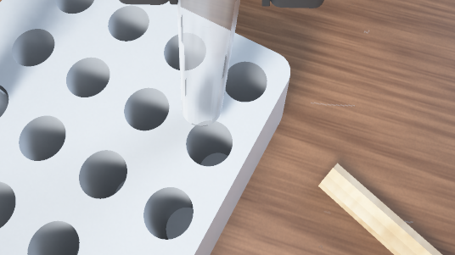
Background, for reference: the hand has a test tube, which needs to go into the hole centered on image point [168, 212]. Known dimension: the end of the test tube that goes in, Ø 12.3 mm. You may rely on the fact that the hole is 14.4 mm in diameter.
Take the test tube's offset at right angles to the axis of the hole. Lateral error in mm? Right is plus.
8.8 mm
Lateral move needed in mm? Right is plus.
-8.8 mm
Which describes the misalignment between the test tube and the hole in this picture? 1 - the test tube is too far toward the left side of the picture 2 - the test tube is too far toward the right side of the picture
2
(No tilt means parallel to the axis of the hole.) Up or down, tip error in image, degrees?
Down 2°
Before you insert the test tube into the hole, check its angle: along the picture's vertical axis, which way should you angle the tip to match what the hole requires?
Up
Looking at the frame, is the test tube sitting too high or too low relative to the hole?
Too high
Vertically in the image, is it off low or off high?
High
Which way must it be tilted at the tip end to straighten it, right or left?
right
